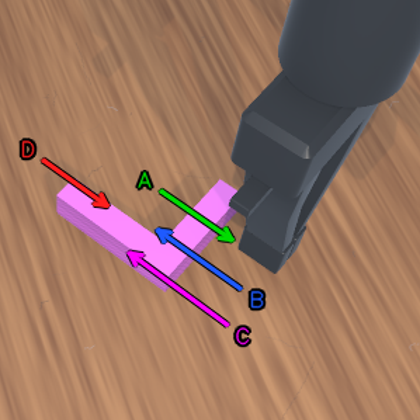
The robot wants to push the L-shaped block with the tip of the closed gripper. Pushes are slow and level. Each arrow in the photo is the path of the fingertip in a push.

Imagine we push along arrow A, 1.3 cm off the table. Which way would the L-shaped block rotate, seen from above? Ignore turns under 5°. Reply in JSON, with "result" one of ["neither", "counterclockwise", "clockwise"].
{"result": "clockwise"}
